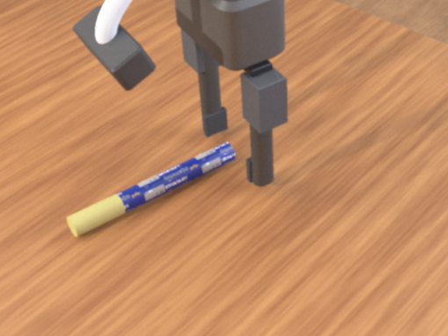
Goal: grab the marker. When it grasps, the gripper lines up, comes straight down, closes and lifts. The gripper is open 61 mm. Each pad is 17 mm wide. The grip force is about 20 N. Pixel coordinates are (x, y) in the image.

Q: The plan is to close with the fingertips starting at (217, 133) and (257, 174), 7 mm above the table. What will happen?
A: It's held firmly, and lifts cleanly.
